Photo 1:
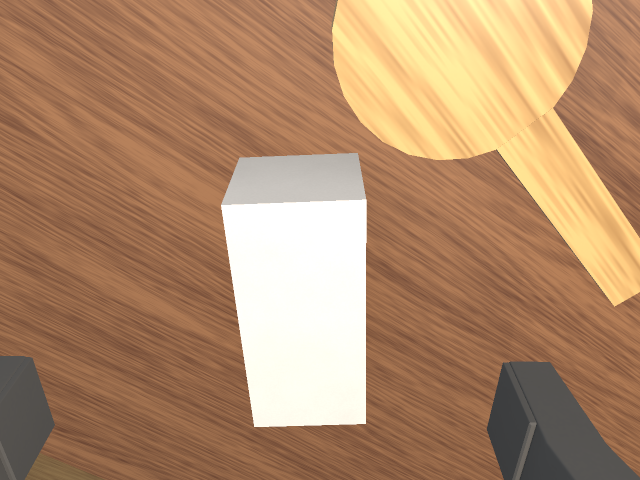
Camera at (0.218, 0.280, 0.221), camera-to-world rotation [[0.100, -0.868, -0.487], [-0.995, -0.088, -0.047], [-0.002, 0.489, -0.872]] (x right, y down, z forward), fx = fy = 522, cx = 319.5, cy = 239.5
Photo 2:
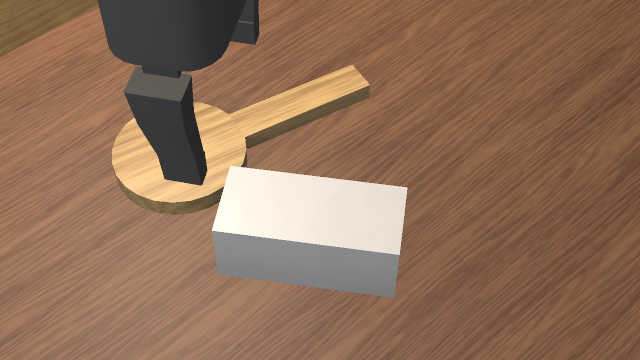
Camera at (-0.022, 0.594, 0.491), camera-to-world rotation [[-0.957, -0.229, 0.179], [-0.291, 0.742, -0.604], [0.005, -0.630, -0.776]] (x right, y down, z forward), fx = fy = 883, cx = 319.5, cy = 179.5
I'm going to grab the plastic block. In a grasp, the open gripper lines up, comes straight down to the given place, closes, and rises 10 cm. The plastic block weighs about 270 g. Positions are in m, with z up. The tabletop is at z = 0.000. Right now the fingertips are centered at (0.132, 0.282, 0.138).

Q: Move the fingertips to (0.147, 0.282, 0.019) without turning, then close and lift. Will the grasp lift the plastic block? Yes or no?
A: No
